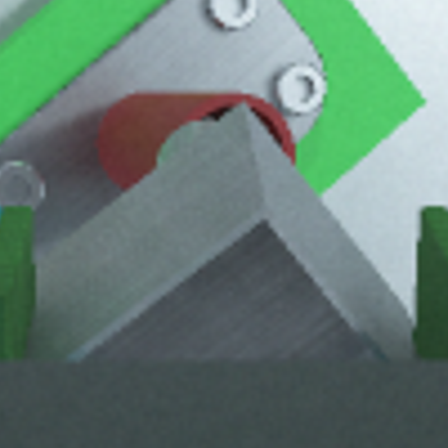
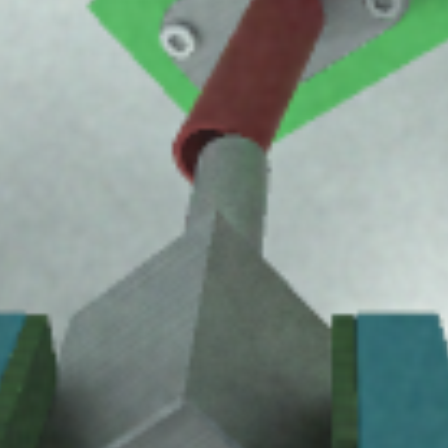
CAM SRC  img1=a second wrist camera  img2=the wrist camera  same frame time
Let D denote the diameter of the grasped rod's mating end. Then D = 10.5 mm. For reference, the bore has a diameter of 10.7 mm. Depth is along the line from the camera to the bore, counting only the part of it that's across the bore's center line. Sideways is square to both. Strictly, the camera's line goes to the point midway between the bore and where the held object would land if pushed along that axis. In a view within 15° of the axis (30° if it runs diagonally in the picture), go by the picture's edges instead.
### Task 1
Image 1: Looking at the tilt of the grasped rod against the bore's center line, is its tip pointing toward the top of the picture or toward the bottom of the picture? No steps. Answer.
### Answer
Up

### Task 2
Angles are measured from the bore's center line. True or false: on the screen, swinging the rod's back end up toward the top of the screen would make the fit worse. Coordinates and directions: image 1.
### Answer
False

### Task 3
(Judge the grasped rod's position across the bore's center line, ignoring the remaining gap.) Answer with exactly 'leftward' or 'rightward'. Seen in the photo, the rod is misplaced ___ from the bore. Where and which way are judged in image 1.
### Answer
leftward

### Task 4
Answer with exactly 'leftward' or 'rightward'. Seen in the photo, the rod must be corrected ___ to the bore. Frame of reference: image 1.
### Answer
rightward
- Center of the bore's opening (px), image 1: (235, 156)
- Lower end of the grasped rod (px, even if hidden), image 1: (207, 168)
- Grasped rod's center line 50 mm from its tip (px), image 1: (222, 320)
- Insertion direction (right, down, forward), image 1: [-0.25, -0.15, 0.96]
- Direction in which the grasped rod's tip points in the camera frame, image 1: [-0.03, -0.34, 0.94]
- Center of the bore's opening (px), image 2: (215, 159)
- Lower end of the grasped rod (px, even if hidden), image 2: (234, 167)
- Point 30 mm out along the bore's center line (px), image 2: (147, 296)
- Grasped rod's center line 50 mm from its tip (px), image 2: (201, 373)
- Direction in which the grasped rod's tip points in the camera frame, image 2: [0.00, -0.55, 0.83]
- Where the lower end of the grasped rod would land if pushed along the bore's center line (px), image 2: (239, 156)
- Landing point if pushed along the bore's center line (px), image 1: (200, 167)
